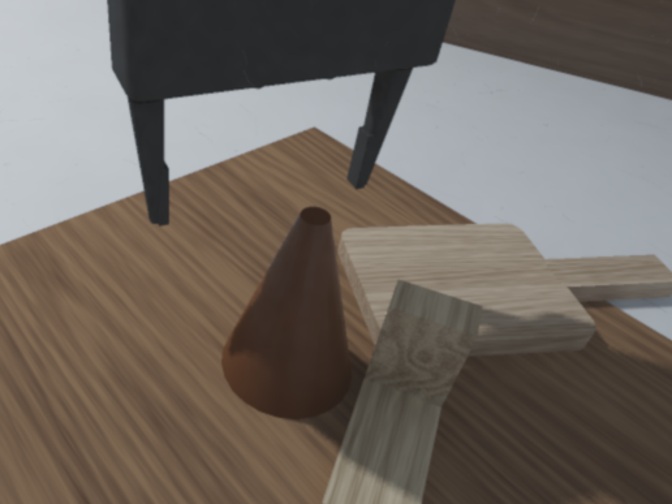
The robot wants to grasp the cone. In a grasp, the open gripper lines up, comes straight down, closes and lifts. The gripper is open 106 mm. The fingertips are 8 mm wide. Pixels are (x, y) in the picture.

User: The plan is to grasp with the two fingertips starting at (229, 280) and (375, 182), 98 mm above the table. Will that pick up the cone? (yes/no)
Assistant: yes
